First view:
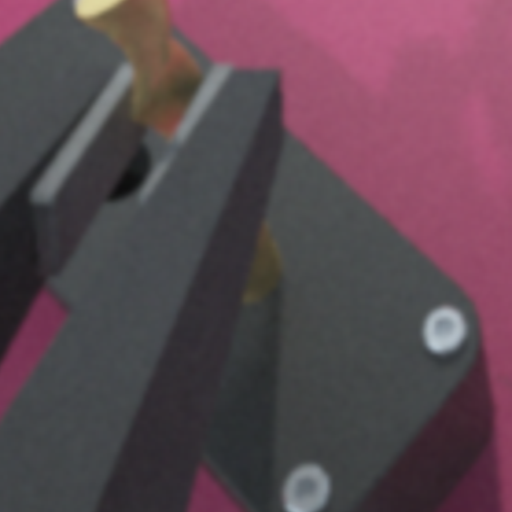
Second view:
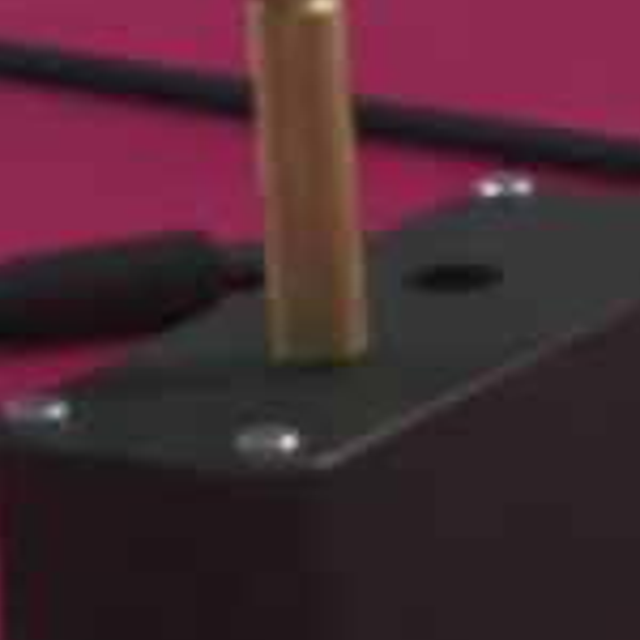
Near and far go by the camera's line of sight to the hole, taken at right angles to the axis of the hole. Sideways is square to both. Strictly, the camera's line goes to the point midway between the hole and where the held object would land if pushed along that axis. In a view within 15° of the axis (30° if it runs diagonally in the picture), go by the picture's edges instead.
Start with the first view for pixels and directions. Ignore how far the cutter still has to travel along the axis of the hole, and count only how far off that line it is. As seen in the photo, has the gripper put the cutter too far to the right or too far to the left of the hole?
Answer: It has put it too far to the right.
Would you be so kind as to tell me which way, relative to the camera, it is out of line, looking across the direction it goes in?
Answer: Toward the camera
